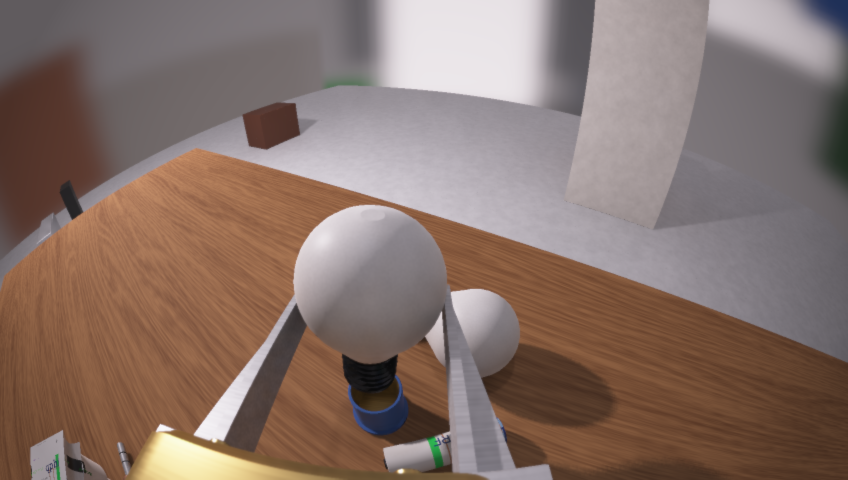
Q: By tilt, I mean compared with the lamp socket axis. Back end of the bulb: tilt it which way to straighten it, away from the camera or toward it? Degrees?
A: Toward the camera, 2°
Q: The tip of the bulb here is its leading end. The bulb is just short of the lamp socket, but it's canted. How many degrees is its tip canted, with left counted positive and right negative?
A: +8°
